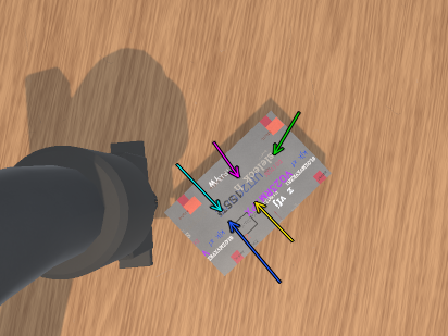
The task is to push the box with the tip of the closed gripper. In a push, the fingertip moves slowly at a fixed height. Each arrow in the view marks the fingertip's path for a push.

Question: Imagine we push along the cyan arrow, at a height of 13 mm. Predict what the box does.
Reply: It slides, and turns counterclockwise by about 25° (seen from above).
